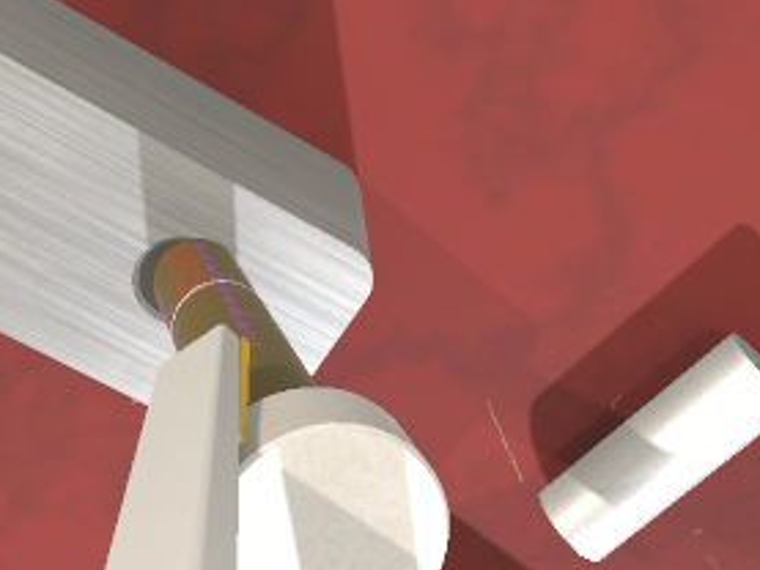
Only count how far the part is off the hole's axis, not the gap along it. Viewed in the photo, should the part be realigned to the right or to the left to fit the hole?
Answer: Left

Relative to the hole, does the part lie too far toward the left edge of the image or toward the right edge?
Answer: It lies too far toward the right edge.

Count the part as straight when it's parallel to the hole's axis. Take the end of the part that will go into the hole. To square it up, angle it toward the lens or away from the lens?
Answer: Toward the lens

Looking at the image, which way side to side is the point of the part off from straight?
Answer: Left

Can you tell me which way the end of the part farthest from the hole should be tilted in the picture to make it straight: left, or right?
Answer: Left

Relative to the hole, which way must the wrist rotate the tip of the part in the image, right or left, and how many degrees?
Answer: Right, 9 degrees

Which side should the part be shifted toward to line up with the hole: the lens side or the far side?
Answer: the far side

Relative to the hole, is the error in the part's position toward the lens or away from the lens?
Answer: Toward the lens
